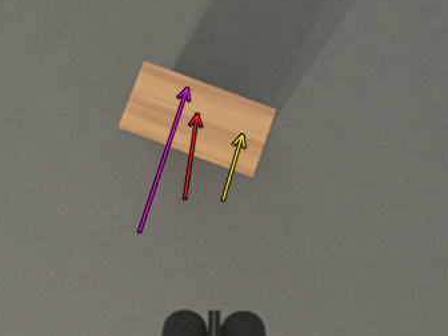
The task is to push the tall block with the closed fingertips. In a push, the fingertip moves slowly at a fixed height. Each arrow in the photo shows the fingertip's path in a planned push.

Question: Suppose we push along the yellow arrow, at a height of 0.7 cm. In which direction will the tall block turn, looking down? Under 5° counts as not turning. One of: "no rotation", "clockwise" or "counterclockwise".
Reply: counterclockwise
